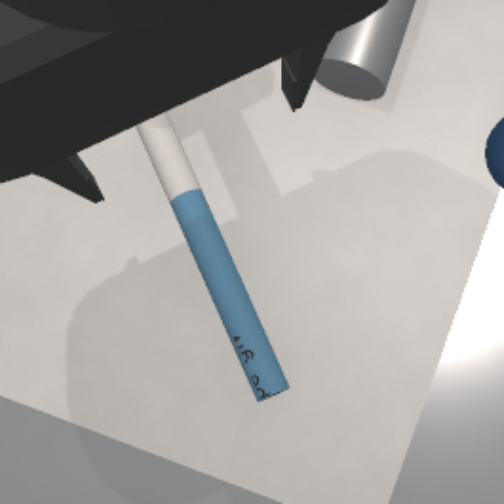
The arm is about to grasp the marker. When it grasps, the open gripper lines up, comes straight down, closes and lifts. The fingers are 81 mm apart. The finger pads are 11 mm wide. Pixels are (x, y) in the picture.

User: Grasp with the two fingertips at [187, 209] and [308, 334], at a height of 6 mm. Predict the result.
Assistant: A finger hits the marker on the way in.
